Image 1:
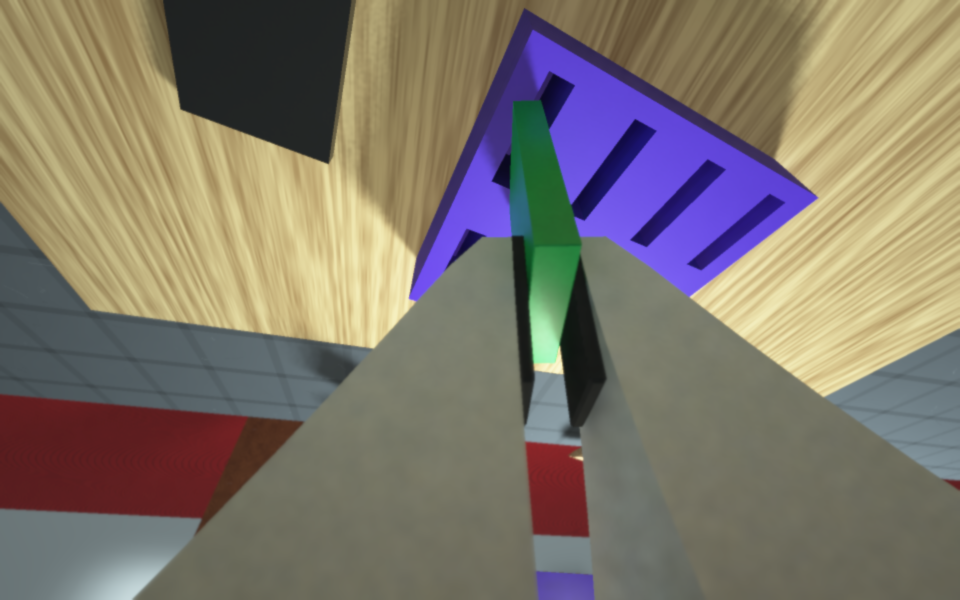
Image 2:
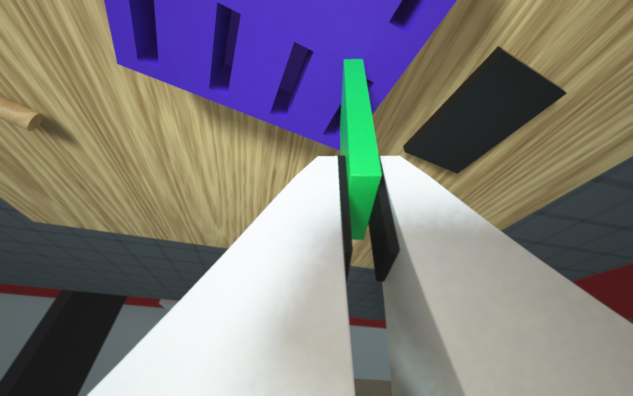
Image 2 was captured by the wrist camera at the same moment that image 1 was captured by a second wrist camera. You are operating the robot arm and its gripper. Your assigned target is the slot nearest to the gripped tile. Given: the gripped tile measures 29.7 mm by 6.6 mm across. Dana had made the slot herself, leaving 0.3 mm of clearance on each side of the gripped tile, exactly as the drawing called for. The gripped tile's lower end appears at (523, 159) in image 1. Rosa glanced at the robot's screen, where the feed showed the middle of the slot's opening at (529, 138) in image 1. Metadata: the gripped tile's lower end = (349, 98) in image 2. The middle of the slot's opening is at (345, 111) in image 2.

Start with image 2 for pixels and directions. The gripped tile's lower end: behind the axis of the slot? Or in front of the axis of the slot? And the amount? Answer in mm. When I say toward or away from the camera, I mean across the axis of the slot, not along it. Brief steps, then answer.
Image 2: tip at (349, 98), slot at (345, 111)
Image 1: tip at (523, 159), slot at (529, 138)
Let g be the gap along the axis, d the offset away from image 2's camera, and s the offset to the right in image 2
s ≈ 1.9 mm
In image 2 it looks -4.6 mm out along the axis: 0.55 g + 0.84 d - 0.01 s = -4.6
In image 1 it looks 4.9 mm out along the axis: 0.42 g - 0.9 d - 0.12 s = 4.9
Solving: g = 0.2 mm, d = -5.6 mm
=> In front, 5.6 mm

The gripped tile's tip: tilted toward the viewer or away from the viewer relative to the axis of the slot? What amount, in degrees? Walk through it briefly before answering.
Tip at (349, 98)
50 mm back along its center line: (357, 199)
If it were straight, that would be at (356, 198)
The difference has a component of 0.5 px away from the viewer
At about 2.2 px/mm, that's 0.5 / 2.2 = 0.2 mm
Its rear end leans asin(0.2 / 50) = 0° that way
=> 0°

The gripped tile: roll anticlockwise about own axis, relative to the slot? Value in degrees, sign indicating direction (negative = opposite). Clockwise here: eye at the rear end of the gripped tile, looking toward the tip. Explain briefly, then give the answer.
Across its tip, its midline runs from (341, 98) to (358, 98)
Matched to the slot, that would run from (342, 95) to (357, 101)
So it's rolled about 26° anticlockwise
=> 26
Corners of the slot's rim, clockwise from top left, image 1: (549, 70), (575, 85), (513, 190), (491, 181)
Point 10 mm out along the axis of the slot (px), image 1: (532, 156)
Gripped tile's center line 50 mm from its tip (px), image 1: (543, 295)
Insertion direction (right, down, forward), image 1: [0.00, -0.74, 0.68]
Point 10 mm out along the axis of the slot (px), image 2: (346, 125)
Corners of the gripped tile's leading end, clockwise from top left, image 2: (343, 59), (362, 58), (354, 129), (339, 129)
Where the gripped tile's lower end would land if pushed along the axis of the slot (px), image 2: (349, 98)
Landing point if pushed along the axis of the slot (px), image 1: (523, 159)
